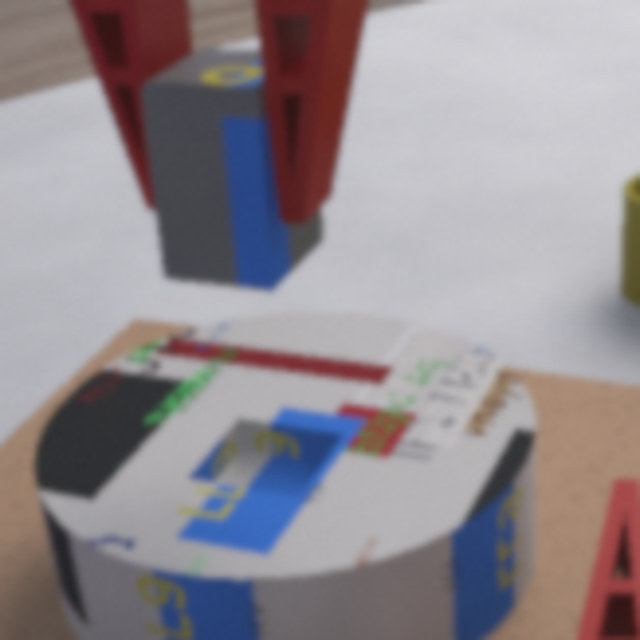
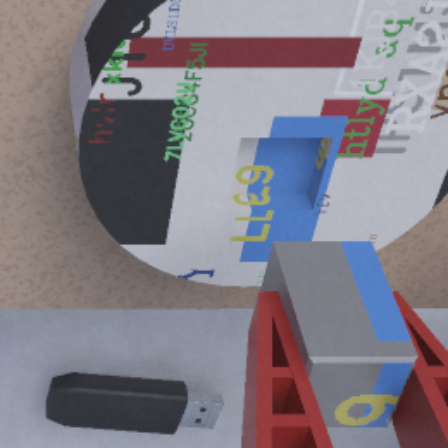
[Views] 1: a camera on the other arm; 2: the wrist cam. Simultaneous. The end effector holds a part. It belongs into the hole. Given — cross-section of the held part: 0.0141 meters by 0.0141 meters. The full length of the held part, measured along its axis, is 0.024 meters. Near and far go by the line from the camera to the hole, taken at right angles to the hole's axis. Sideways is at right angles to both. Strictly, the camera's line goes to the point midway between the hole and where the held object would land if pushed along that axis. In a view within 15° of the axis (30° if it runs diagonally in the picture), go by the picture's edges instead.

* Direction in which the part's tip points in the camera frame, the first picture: [0.01, 0.82, 0.58]
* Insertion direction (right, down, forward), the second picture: [-0.01, -0.71, 0.71]
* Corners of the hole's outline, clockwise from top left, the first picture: (238, 418), (344, 434), (297, 497), (186, 478)
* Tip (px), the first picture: (245, 262)
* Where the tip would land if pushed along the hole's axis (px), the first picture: (265, 450)
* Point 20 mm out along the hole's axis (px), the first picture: (251, 312)
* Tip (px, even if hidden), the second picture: (310, 274)
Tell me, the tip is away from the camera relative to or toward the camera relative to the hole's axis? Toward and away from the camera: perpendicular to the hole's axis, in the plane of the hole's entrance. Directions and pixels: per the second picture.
Toward
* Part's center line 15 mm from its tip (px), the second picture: (334, 347)
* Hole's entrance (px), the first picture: (266, 456)
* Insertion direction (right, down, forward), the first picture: [0.01, 0.82, 0.58]
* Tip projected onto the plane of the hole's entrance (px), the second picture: (274, 169)
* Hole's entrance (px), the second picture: (277, 175)
